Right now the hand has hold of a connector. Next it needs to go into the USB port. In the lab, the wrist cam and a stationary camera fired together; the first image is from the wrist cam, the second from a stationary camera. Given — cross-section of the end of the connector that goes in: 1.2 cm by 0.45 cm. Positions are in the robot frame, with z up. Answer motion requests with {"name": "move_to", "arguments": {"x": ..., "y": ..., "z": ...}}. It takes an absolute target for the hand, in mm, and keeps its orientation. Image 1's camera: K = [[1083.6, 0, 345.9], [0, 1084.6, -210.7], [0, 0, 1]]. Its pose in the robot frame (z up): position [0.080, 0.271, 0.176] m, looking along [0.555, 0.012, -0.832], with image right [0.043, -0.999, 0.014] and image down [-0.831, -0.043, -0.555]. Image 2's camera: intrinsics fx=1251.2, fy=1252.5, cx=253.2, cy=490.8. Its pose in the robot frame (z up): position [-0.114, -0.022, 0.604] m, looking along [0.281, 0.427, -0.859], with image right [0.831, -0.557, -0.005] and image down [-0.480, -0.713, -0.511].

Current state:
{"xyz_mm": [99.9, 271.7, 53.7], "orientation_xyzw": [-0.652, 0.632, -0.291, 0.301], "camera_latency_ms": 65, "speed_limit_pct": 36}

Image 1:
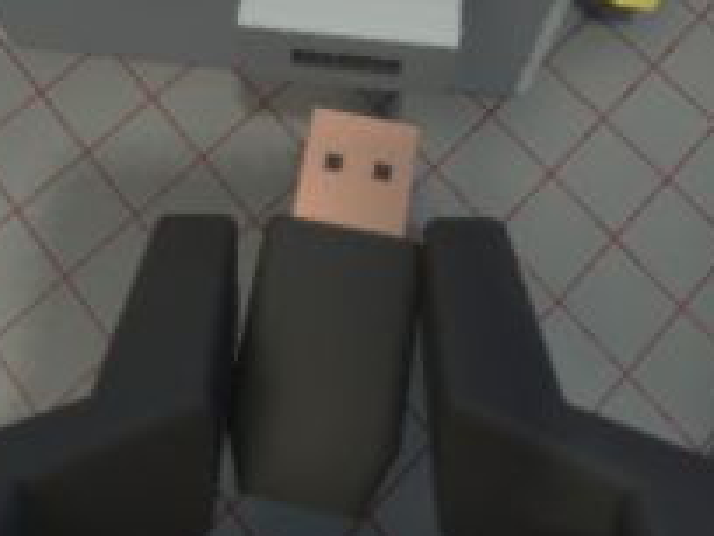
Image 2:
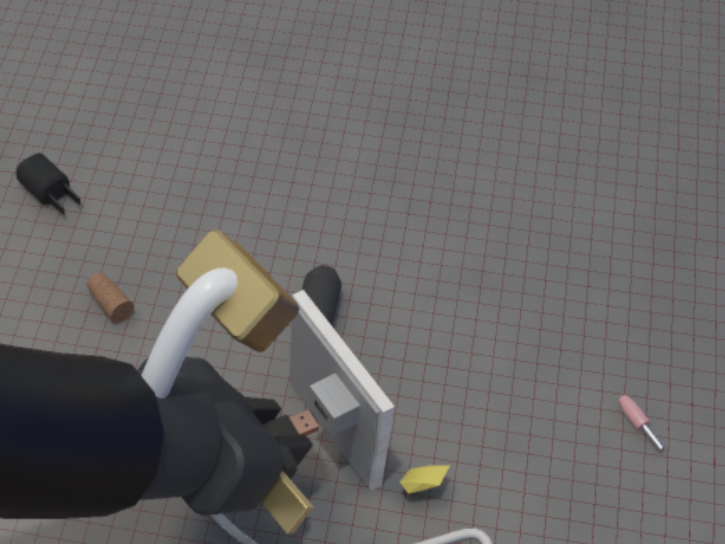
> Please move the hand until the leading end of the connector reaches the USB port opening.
{"name": "move_to", "arguments": {"x": 106.4, "y": 274.3, "z": 53.7}}
